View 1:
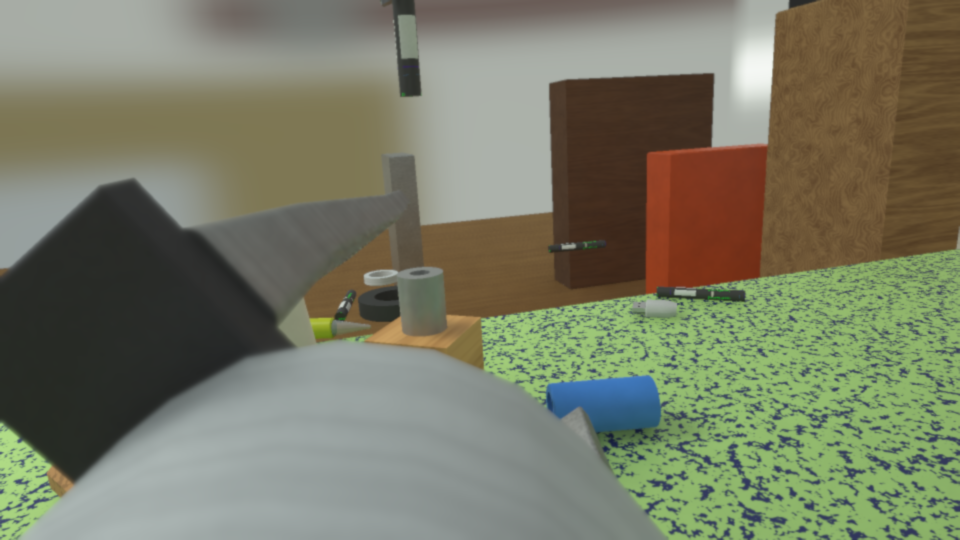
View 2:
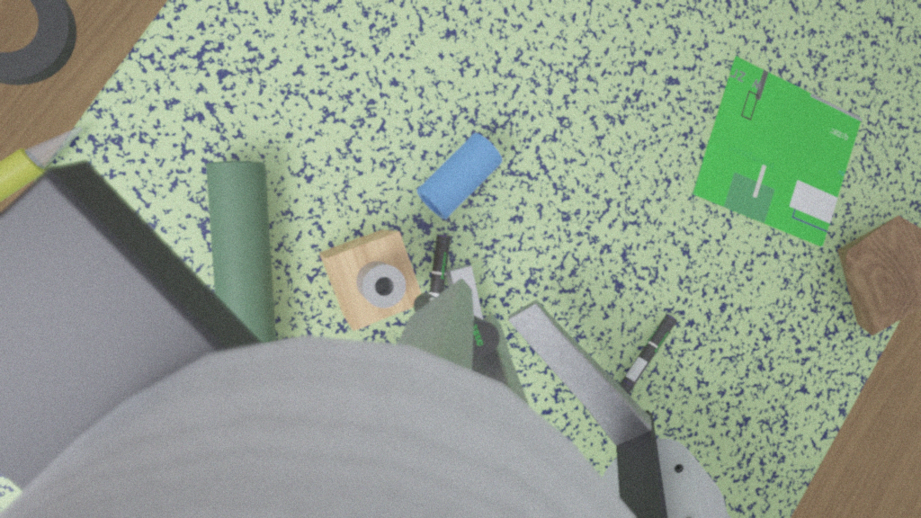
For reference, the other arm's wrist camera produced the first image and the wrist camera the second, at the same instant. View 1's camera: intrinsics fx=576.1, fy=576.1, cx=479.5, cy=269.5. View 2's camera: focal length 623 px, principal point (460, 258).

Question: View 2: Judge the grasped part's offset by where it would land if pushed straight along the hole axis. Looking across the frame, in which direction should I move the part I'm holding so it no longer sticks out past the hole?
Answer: To the left.
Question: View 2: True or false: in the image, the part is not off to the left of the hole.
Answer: True
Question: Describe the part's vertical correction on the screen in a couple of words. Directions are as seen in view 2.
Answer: Move it down
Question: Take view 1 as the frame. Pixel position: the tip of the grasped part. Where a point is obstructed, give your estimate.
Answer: (410, 96)
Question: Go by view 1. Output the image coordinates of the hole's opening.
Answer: (419, 272)
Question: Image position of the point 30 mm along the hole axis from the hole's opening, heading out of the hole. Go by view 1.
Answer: (413, 199)
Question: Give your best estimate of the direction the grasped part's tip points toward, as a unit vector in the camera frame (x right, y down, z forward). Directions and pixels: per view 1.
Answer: [0.05, 0.97, 0.24]
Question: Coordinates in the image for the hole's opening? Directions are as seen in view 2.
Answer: (384, 286)
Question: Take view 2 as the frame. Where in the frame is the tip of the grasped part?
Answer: (425, 305)
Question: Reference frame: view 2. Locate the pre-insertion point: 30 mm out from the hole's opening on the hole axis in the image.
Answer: (396, 294)
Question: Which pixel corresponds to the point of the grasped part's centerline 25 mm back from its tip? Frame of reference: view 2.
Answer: (444, 316)
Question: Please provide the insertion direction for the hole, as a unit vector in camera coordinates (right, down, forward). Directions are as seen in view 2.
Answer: [-0.27, -0.06, 0.96]
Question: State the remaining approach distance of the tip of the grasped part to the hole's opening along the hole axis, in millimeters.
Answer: 69.0 mm
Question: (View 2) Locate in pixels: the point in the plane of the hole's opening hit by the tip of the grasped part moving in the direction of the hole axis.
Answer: (390, 284)
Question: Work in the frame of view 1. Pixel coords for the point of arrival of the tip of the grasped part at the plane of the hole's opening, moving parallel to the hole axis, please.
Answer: (426, 272)
